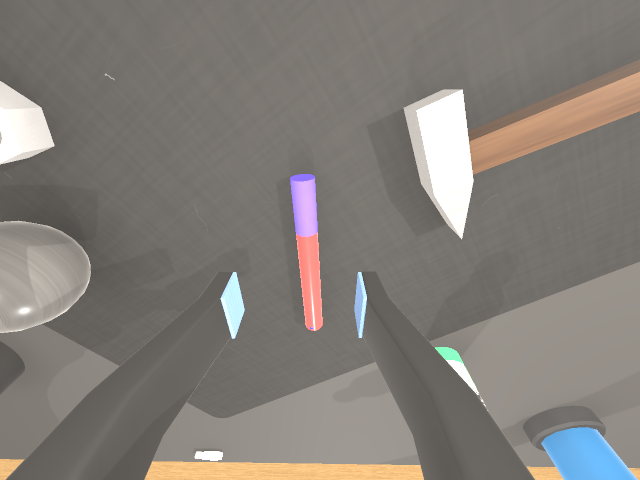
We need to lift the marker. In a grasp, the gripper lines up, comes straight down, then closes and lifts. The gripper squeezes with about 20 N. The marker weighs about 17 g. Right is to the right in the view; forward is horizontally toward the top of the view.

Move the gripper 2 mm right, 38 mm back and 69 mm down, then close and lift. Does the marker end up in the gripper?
No

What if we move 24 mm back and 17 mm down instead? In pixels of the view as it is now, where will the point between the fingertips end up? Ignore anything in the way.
(302, 303)

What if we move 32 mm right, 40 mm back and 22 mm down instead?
(356, 315)

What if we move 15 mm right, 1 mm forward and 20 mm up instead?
(334, 325)

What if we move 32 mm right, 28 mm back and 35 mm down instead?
(355, 286)
